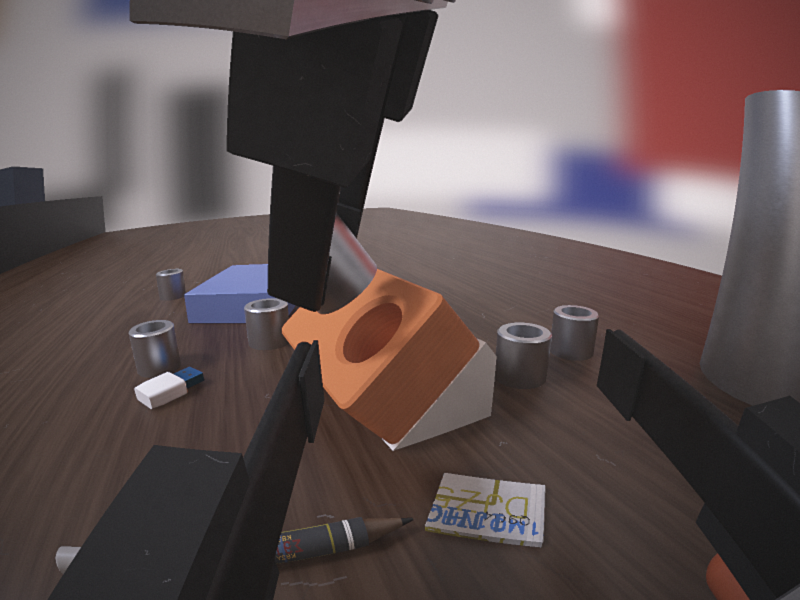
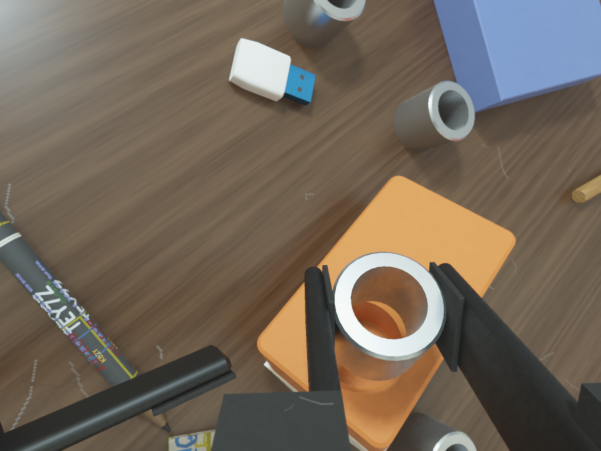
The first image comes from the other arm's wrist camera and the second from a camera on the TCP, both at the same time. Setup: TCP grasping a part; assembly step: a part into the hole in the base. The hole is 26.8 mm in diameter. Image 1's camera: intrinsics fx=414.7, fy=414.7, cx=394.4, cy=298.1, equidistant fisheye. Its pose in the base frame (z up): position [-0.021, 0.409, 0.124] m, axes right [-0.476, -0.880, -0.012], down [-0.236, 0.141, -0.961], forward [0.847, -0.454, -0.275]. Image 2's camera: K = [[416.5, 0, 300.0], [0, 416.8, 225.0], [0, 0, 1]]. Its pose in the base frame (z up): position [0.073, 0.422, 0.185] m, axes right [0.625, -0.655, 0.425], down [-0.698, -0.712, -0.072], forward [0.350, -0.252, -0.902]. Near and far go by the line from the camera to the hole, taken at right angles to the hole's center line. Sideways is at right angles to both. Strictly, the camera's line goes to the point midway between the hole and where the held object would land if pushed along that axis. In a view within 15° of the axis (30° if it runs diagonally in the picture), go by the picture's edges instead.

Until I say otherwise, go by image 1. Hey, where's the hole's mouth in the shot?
(368, 328)
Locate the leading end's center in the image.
(345, 287)
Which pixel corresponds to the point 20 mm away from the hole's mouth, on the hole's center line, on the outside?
(331, 292)
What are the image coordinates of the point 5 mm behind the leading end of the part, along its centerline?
(336, 276)
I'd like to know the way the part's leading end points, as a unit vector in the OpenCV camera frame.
[0.55, 0.71, 0.45]
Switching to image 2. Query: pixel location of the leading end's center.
(373, 331)
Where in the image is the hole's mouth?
(358, 339)
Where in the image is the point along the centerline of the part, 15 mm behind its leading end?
(383, 313)
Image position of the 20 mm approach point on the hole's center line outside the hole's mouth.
(359, 317)
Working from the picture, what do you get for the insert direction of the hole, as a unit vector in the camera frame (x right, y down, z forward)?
[0.10, 0.52, 0.85]
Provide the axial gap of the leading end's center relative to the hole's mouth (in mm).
17.2
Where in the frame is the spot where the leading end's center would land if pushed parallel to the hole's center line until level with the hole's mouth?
(371, 348)
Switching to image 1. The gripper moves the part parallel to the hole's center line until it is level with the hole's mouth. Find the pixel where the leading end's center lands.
(376, 318)
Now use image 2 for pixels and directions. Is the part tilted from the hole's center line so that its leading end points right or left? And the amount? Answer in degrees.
5.6° left
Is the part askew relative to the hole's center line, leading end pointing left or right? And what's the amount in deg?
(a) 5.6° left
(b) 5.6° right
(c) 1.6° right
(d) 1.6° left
a
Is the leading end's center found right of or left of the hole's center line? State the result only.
Right
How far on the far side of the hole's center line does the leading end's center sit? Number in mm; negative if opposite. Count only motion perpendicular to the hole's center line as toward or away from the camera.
-2.2
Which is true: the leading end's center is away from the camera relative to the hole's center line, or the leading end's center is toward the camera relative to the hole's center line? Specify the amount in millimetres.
2.2 mm toward
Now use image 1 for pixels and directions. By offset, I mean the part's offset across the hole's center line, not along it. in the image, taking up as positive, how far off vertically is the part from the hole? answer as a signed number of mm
+4.7 mm
